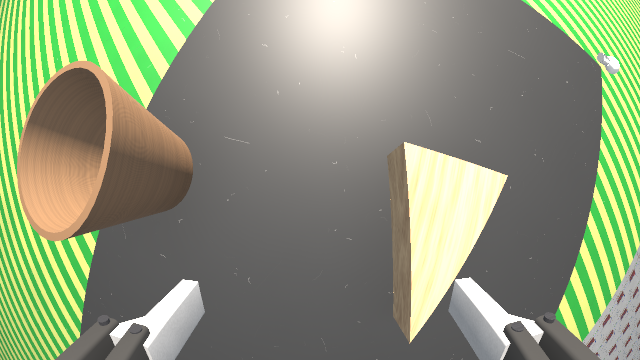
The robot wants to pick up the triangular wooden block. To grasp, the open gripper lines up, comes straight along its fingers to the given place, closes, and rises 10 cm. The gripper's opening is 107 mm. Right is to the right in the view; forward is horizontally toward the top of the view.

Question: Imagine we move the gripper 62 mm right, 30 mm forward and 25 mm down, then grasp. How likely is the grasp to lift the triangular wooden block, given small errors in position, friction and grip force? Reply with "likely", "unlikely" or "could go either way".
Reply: likely
